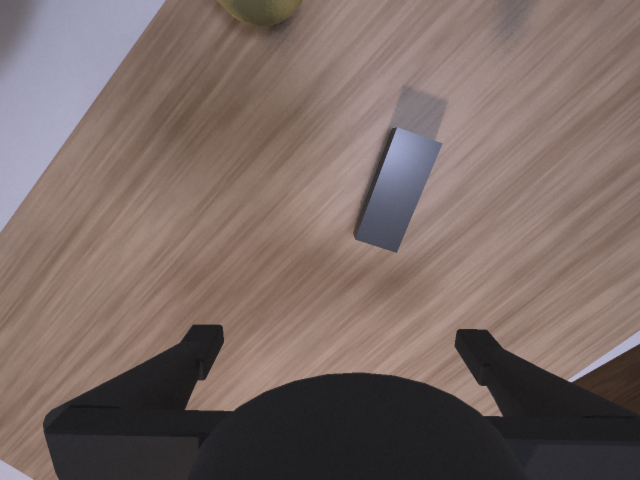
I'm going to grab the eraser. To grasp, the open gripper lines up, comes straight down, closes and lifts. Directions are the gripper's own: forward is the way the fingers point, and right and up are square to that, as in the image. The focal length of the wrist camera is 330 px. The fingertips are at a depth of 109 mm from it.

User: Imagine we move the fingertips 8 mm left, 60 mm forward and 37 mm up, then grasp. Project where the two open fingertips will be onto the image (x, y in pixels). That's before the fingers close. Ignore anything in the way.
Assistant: (238, 193) and (399, 196)

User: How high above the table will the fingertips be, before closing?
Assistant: 5 mm

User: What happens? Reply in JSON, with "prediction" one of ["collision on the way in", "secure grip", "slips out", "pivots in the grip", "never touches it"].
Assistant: {"prediction": "collision on the way in"}

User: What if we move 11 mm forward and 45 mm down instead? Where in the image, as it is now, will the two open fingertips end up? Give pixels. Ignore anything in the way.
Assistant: (239, 416) and (429, 420)

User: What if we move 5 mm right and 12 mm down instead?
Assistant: (241, 365) and (465, 369)

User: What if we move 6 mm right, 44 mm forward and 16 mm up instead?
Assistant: (263, 248) and (435, 251)
